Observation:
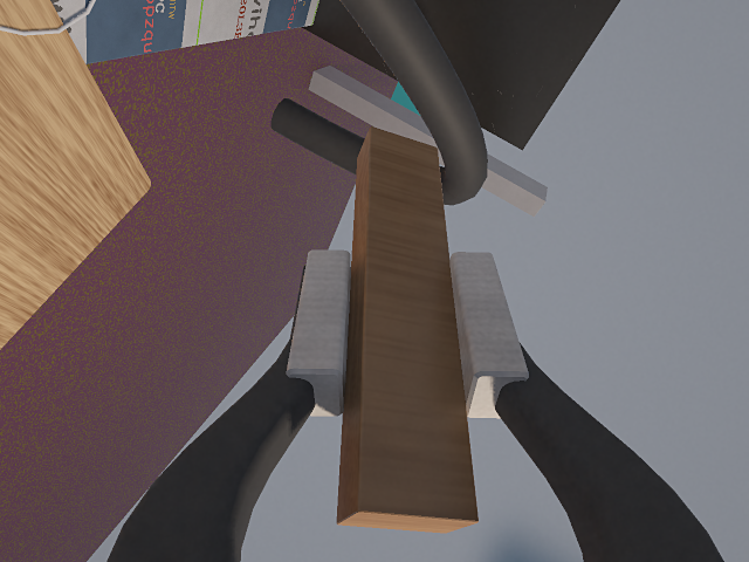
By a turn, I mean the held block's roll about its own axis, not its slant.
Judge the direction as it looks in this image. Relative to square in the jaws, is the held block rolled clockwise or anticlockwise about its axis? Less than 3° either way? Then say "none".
Clockwise

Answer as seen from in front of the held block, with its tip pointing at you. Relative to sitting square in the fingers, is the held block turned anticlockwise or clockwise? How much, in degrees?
19.0° anticlockwise
